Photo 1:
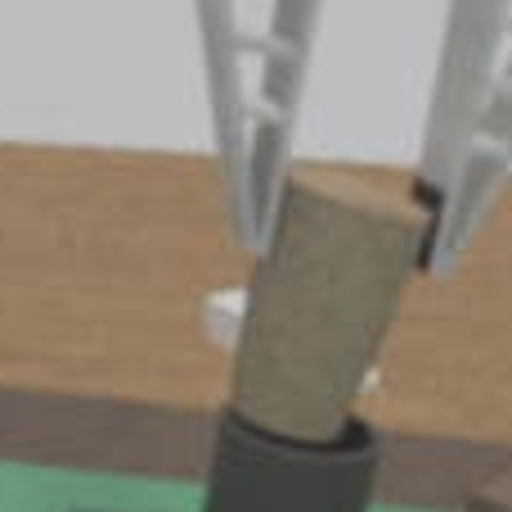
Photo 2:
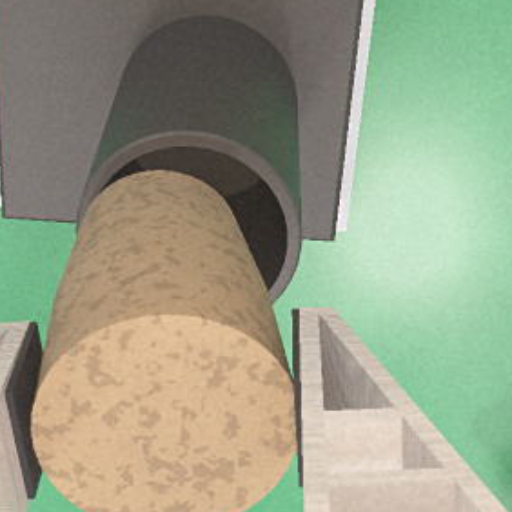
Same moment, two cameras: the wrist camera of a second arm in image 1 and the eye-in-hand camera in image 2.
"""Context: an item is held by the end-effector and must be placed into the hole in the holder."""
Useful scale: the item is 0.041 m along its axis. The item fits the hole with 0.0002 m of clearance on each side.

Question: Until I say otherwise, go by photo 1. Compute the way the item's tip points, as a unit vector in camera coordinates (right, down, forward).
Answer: [-0.29, 0.90, 0.32]
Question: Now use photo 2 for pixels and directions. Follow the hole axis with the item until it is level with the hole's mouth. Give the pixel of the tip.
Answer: x=160, y=240
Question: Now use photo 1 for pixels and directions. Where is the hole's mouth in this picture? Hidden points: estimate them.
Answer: x=302, y=423
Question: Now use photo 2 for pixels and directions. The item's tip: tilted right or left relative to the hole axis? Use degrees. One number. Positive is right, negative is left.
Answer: -6
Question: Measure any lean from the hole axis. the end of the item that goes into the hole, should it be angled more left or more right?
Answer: right
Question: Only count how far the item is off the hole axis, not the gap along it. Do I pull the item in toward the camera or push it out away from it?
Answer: Pull it in toward the camera, 0.7 mm.
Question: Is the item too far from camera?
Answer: Yes
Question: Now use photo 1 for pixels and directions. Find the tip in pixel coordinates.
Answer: x=284, y=413
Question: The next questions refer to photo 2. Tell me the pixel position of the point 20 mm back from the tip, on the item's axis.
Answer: x=163, y=323
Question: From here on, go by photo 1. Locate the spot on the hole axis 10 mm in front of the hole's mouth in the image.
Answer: x=313, y=371
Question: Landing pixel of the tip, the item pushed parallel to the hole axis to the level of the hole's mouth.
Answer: x=282, y=421
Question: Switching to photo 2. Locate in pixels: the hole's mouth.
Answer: x=188, y=239
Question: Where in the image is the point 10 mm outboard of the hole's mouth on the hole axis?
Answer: x=183, y=276
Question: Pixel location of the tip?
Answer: x=159, y=245
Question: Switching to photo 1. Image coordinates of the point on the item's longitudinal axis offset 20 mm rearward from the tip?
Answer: x=317, y=308
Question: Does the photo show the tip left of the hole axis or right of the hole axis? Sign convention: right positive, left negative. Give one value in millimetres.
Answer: -3.5
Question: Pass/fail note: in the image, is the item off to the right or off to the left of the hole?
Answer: Off to the left
